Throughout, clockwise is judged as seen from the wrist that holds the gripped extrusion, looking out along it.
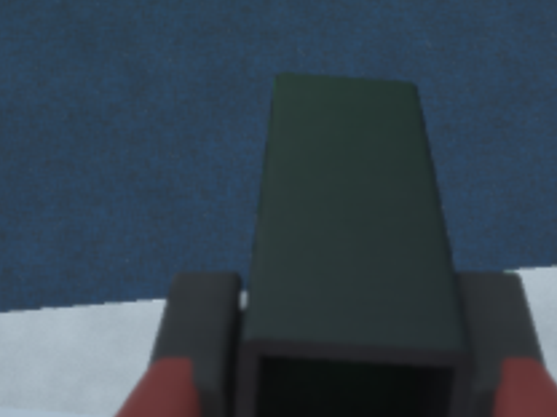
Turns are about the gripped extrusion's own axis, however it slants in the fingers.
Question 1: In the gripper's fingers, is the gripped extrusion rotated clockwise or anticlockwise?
Clockwise
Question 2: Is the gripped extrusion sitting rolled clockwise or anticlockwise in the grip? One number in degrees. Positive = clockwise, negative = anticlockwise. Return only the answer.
5
